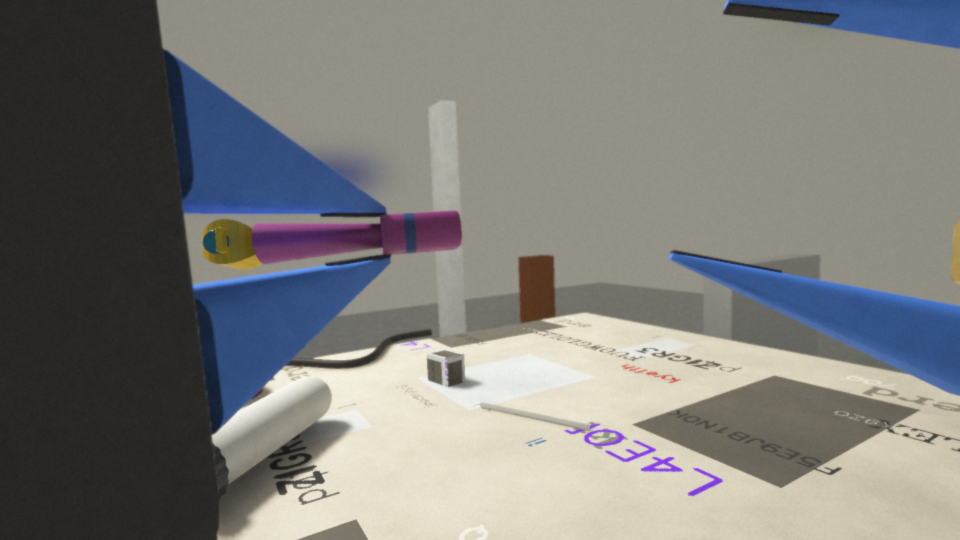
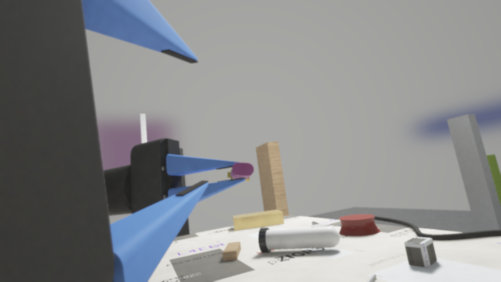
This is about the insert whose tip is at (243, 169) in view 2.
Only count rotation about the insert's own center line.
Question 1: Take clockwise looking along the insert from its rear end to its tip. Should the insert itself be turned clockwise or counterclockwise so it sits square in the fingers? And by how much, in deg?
8° clockwise

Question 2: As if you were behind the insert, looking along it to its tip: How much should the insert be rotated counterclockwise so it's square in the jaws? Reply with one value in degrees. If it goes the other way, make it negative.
-8
